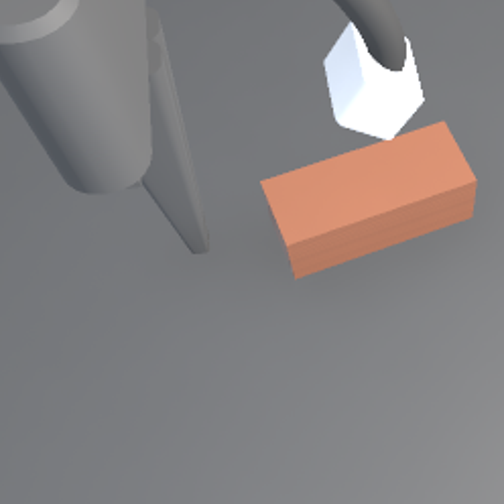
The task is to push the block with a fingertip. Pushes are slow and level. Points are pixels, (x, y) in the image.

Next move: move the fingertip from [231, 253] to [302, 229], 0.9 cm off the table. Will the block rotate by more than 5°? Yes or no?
No
